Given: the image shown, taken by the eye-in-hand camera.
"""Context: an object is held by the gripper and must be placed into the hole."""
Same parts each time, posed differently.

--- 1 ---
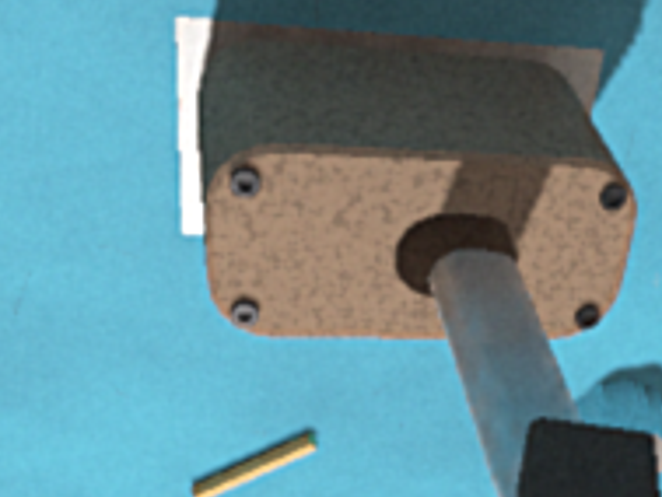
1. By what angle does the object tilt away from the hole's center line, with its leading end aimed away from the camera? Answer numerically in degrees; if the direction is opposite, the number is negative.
0
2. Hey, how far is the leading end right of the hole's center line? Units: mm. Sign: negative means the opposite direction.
1.4
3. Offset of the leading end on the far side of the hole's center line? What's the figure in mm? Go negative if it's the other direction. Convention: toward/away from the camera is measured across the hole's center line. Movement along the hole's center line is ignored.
1.0

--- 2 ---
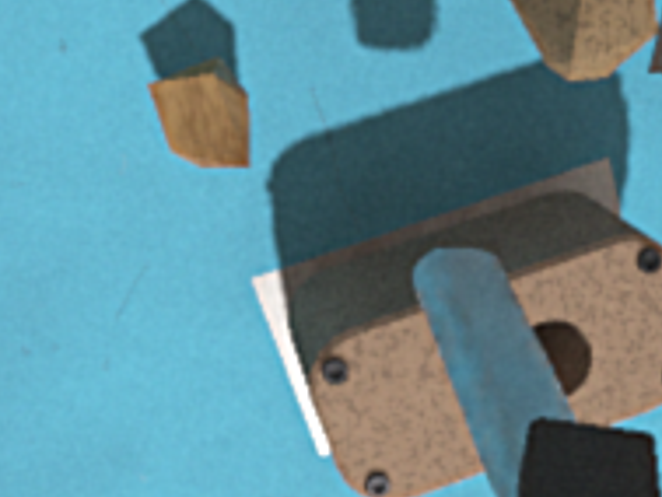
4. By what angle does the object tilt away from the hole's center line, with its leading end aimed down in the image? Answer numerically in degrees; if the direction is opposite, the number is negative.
-16
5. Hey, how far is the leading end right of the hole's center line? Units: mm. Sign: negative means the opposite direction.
-15.7
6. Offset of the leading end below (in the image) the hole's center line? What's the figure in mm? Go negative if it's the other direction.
-20.9

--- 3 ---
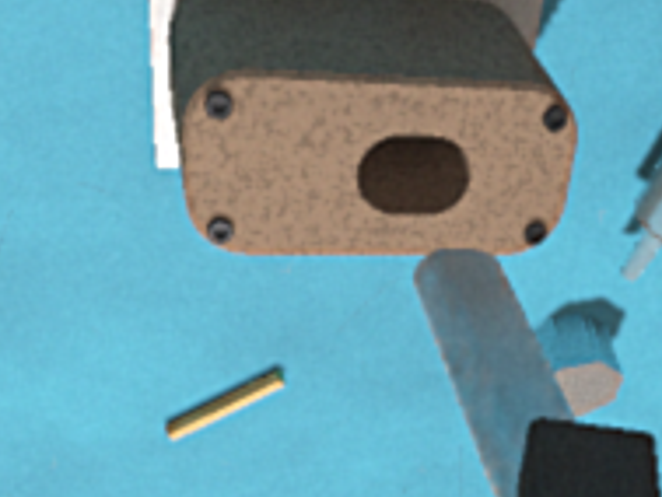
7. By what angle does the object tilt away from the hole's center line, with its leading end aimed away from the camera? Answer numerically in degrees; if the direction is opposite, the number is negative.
0
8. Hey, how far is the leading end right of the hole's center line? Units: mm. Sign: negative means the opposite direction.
0.0
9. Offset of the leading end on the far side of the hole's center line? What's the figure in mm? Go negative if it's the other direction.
0.0

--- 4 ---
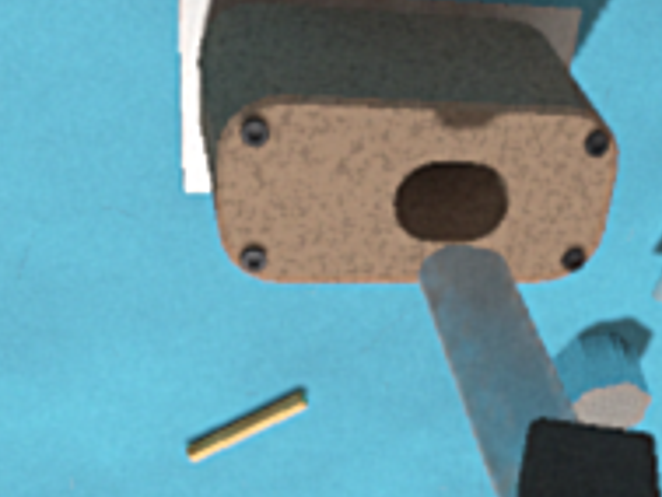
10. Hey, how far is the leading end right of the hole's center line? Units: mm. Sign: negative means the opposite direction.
-3.0
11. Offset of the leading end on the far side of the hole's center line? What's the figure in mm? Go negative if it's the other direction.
-1.9

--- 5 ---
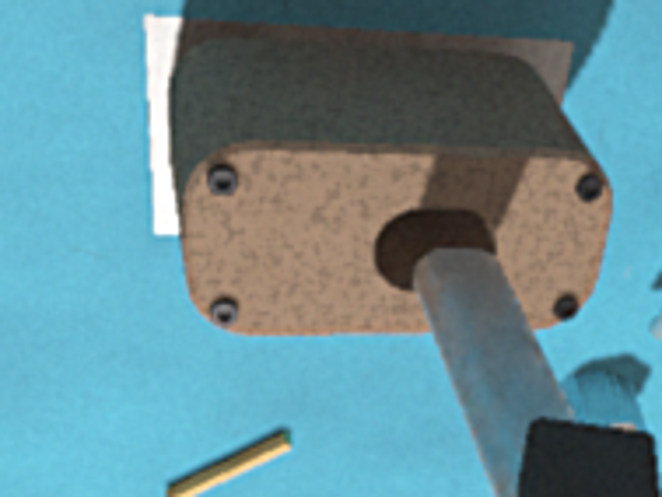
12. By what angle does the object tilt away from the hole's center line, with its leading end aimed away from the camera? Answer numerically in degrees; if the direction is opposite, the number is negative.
0
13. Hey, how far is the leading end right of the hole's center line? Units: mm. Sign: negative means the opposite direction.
1.6
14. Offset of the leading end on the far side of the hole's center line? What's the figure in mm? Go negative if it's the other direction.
0.7

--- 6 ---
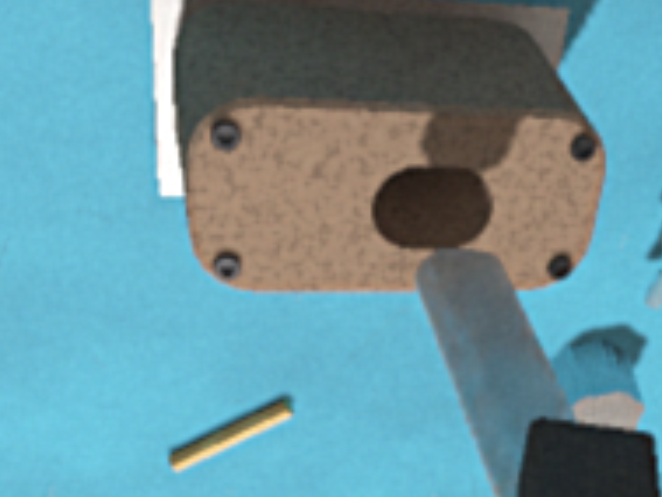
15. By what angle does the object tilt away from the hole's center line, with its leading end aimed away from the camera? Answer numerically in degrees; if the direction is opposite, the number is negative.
0
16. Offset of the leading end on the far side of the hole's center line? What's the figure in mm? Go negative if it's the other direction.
2.4

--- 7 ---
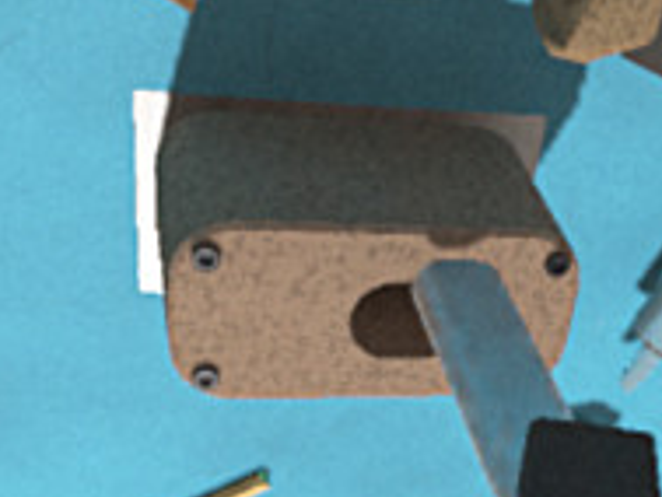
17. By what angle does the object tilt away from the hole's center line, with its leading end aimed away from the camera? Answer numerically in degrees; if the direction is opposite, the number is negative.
2
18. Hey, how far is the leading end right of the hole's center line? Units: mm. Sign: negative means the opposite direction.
9.1
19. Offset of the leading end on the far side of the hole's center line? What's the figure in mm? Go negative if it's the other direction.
-9.1

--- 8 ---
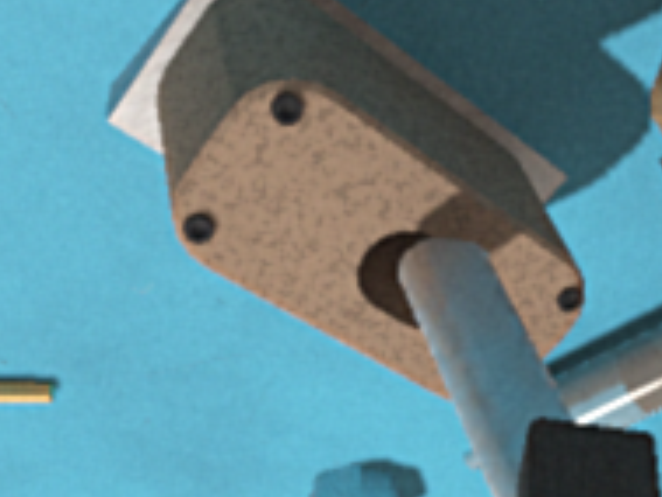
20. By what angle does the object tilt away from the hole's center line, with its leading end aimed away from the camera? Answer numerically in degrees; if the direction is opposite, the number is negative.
-2
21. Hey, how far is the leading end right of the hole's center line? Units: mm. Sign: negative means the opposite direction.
4.6
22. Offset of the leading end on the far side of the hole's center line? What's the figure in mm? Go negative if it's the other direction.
-3.9
